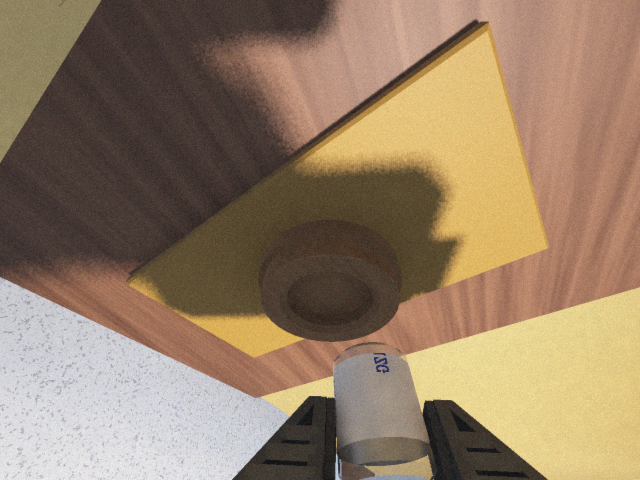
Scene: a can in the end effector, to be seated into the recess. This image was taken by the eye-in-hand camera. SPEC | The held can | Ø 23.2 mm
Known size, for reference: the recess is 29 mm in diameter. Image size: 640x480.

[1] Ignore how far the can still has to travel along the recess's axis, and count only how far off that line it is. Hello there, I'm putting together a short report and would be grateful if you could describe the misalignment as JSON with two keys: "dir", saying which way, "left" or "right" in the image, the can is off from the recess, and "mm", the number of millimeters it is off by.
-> {"dir": "right", "mm": 12}
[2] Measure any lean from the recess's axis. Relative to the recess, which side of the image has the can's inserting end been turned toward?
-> Left
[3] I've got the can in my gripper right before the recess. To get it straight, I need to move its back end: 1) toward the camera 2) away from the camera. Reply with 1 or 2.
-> 2
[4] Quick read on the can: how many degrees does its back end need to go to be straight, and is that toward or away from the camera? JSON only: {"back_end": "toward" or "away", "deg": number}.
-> {"back_end": "away", "deg": 2}
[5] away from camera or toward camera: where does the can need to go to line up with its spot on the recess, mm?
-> toward camera, 12 mm
